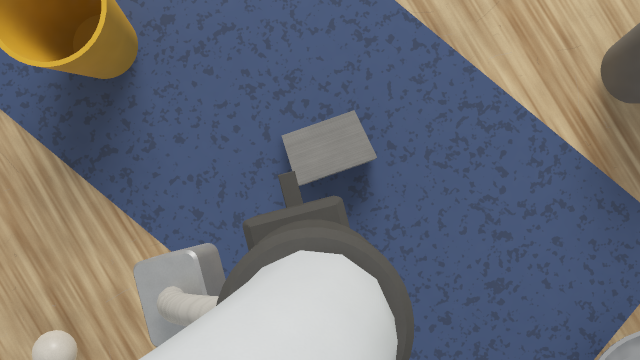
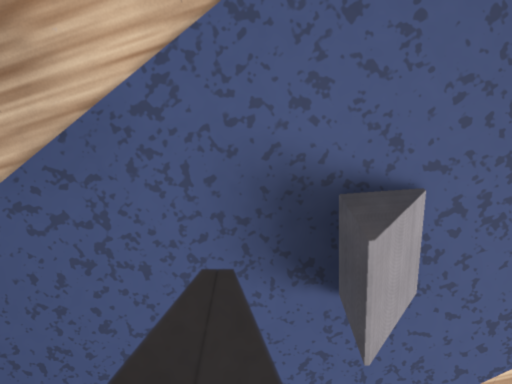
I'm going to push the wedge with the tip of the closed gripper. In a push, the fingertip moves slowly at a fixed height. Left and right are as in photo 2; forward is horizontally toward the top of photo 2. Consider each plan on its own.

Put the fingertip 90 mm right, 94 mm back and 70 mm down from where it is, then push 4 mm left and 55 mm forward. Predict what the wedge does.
It slides, and turns counterclockwise by about 20° (seen from above).

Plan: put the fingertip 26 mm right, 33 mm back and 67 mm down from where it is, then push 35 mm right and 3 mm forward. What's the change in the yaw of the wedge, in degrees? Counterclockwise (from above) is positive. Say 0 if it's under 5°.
0

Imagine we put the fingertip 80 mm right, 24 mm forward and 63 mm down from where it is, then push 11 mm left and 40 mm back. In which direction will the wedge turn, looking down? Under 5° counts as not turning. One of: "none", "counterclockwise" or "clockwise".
none
